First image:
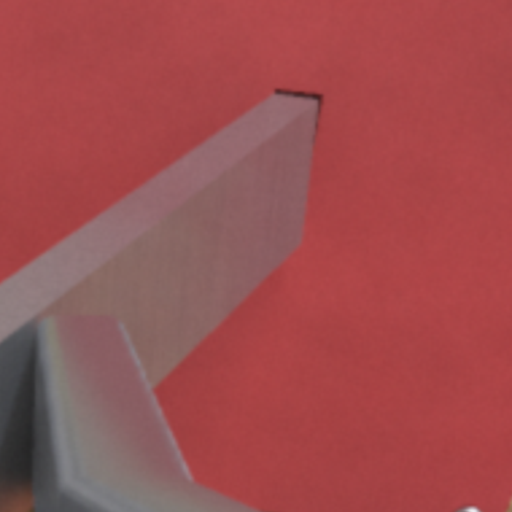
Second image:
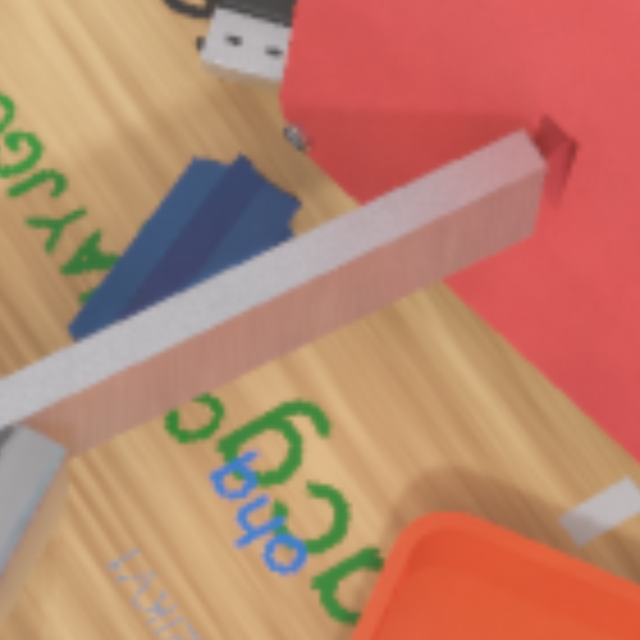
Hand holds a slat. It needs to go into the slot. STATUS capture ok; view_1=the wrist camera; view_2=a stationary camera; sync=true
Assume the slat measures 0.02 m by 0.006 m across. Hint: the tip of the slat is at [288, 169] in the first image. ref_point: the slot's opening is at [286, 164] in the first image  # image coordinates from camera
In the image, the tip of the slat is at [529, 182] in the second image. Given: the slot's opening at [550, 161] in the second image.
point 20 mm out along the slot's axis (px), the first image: [279, 212]
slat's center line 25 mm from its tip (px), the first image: [218, 227]
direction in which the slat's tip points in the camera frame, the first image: [0.53, -0.38, 0.76]
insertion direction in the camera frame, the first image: [0.27, -0.42, 0.87]
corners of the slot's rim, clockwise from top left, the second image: [542, 111], [579, 143], [557, 210], [522, 179]
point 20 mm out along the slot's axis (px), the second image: [443, 257]
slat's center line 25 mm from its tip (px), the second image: [361, 263]
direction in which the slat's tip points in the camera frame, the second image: [0.89, -0.42, 0.16]
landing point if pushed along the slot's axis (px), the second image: [552, 161]
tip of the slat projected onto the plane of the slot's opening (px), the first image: [290, 159]

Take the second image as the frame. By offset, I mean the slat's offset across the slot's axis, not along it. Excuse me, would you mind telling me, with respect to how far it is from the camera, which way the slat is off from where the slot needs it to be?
Too near the camera

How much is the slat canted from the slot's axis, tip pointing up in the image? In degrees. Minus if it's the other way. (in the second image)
-16

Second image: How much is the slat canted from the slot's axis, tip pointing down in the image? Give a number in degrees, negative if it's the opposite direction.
16

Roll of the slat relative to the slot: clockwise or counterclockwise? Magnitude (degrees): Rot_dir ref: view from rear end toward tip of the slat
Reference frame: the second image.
counterclockwise, 3°

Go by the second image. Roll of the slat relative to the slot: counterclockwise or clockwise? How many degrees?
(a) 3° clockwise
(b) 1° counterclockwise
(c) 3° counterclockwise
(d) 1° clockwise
c

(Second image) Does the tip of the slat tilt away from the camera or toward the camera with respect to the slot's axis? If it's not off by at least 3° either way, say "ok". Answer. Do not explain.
toward

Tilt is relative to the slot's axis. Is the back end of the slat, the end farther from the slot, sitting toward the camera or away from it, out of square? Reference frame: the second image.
Away from it

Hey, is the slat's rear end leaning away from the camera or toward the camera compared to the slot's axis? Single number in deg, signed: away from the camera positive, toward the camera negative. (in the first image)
1
